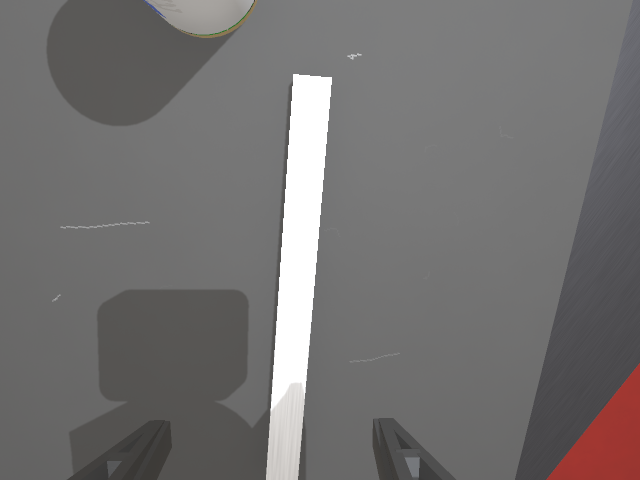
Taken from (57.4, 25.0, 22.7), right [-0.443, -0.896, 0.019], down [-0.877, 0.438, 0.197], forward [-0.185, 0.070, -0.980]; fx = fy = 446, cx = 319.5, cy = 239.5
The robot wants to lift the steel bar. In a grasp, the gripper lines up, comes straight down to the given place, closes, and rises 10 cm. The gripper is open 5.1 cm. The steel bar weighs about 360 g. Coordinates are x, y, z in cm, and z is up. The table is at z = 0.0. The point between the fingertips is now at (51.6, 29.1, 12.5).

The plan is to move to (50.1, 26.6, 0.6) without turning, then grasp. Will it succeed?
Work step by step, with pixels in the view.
Open fingertips: (299, 293) and (397, 292)
Their height above the table: 0.6 cm
Way in: a finger hits the steel bar at (296, 303).
Answer: No.
